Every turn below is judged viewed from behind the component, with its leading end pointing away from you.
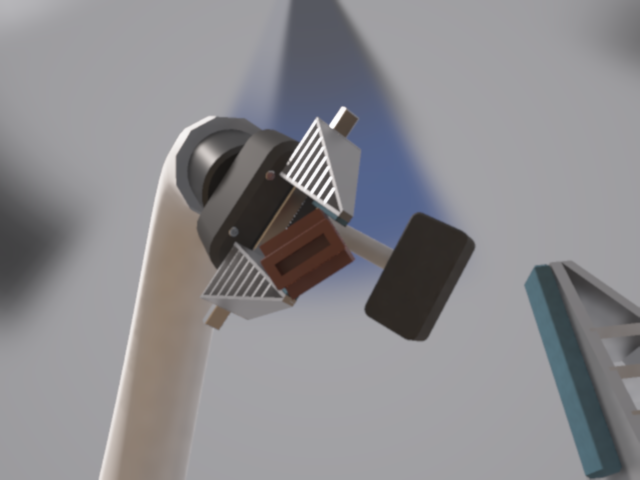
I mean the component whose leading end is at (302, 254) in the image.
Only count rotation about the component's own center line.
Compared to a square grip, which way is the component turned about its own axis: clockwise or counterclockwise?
counterclockwise
